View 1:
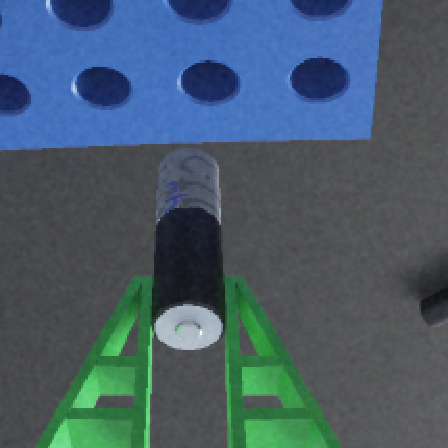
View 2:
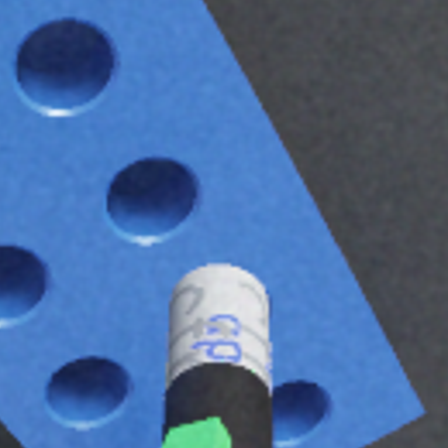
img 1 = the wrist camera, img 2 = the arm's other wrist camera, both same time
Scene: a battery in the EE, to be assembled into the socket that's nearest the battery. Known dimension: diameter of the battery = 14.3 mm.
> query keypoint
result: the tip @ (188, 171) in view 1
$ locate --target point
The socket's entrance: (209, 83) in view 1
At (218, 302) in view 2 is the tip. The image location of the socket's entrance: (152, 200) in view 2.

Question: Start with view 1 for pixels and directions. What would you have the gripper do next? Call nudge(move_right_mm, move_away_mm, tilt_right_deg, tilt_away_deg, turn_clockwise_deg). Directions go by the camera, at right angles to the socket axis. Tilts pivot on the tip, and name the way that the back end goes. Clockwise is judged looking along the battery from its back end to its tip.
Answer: nudge(3.6, -3.3, -3, 14, 0)
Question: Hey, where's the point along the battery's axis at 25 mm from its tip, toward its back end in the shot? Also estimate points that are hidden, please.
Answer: (188, 241)
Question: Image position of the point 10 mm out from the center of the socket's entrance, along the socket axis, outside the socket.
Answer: (207, 111)
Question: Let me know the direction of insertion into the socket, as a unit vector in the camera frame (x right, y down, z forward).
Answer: [0.06, -0.83, 0.55]
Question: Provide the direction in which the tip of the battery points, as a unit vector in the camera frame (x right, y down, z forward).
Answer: [0.00, -0.67, 0.74]
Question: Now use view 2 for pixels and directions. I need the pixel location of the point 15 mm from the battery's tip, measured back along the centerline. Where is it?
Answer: (218, 368)
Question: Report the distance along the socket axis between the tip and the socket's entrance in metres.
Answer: 0.027 m
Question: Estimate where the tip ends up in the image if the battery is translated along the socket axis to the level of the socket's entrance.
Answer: (178, 209)
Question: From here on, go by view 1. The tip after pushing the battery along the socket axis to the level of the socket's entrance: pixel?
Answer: (194, 92)
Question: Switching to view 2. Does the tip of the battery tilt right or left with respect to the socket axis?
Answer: Right
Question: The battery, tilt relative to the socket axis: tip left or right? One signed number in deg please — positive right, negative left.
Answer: 14.0
